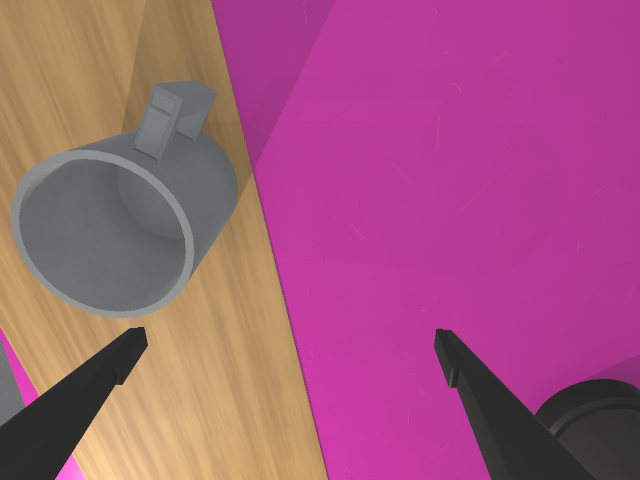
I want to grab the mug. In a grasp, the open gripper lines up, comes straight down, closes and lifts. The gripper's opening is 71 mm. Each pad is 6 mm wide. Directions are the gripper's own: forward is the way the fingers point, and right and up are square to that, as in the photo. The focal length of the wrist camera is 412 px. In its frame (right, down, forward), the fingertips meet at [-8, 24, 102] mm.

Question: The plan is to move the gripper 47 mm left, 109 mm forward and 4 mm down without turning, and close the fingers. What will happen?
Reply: It's held firmly, and lifts cleanly.
